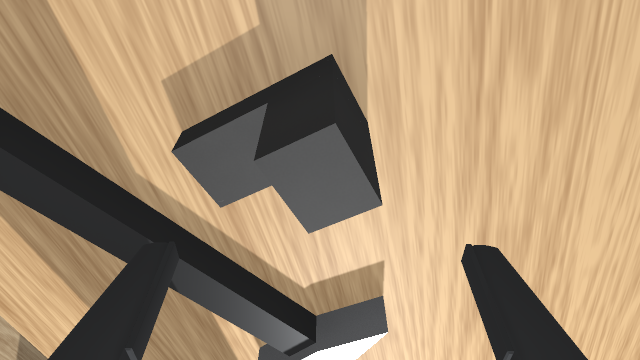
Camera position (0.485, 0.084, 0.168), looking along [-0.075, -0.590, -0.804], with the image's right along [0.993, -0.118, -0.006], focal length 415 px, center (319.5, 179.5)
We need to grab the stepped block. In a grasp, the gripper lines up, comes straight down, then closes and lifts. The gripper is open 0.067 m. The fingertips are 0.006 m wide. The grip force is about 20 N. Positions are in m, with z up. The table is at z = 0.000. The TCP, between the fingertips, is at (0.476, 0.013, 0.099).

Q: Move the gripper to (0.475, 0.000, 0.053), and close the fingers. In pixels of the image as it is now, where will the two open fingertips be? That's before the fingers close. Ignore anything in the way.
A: (226, 178) and (421, 179)

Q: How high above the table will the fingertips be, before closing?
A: 0.053 m

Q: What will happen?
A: It's held firmly, and lifts cleanly.
